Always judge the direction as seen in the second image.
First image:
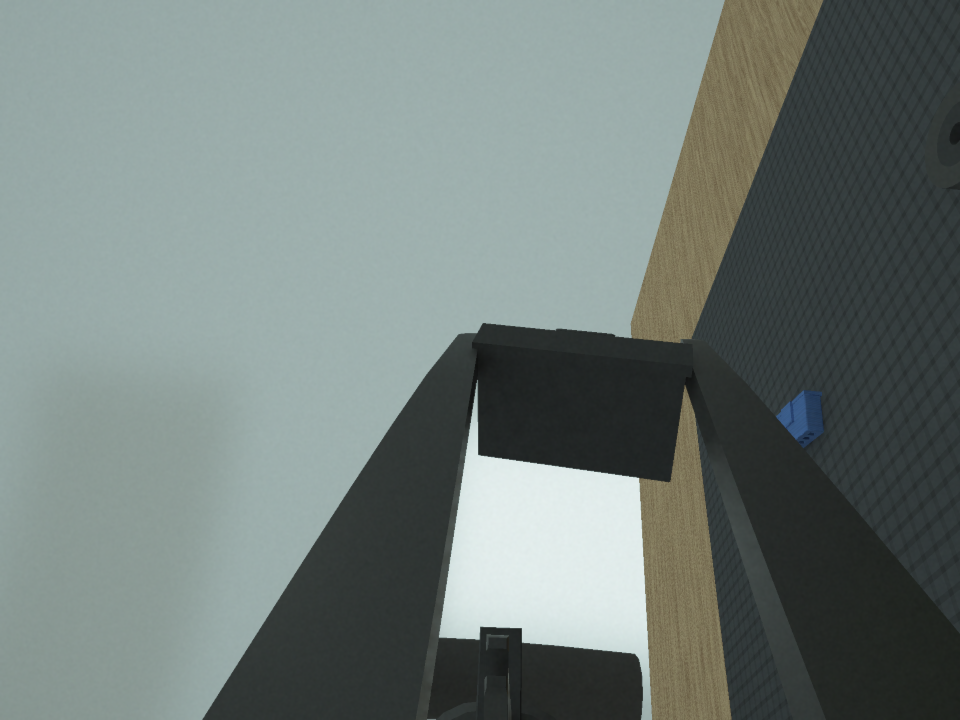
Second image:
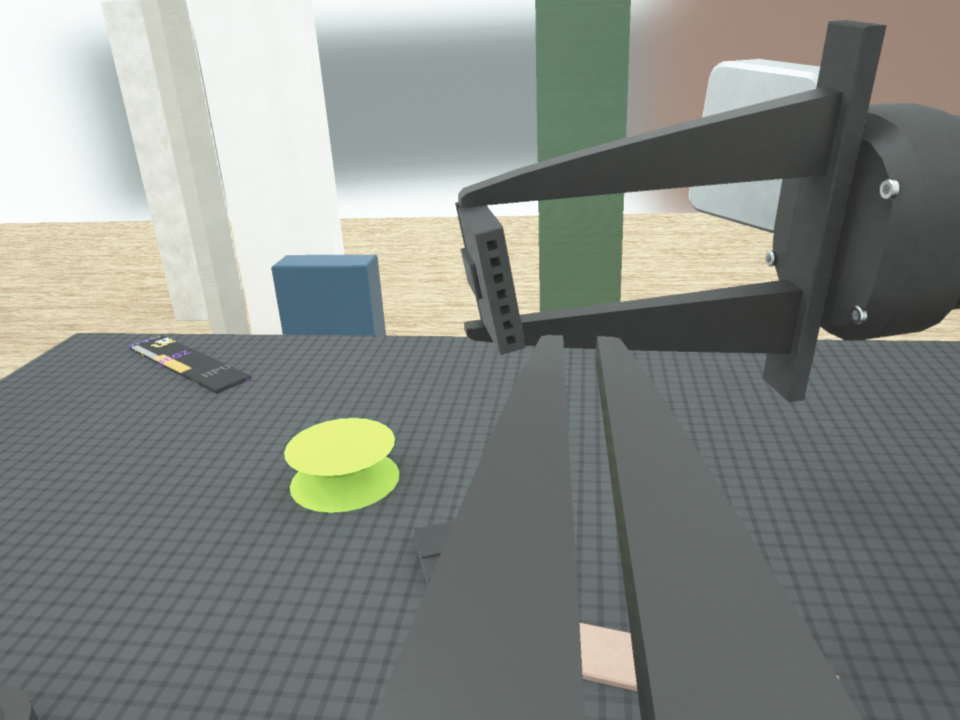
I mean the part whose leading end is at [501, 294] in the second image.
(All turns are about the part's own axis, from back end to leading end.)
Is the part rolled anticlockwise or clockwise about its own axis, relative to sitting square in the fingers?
Anticlockwise

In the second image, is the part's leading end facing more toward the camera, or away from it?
Toward

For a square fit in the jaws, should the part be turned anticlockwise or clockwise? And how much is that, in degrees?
Clockwise, 10 degrees
